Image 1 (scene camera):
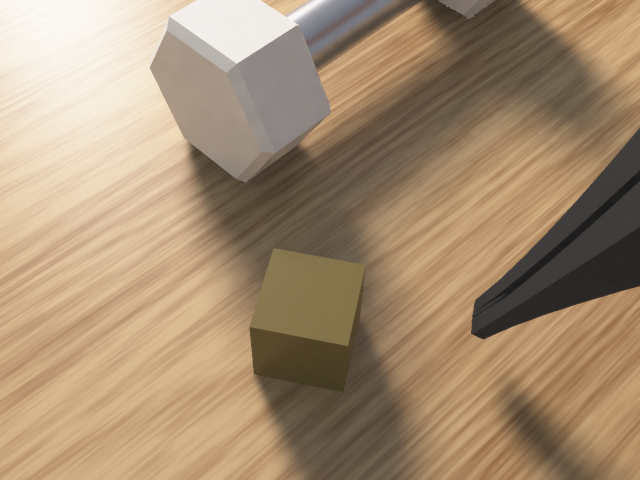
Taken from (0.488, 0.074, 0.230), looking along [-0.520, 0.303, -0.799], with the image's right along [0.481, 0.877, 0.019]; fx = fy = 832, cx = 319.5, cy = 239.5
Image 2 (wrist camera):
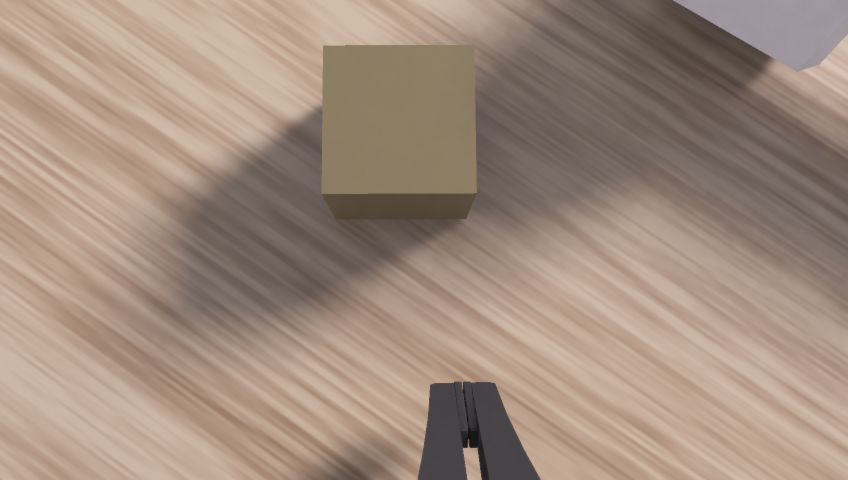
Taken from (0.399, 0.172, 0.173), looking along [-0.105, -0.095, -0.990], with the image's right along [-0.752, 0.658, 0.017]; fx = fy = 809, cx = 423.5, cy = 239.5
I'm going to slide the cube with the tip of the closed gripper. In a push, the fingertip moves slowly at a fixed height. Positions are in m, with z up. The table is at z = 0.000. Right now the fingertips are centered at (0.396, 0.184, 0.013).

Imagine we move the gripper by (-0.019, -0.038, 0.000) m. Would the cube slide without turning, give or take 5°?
Yes.
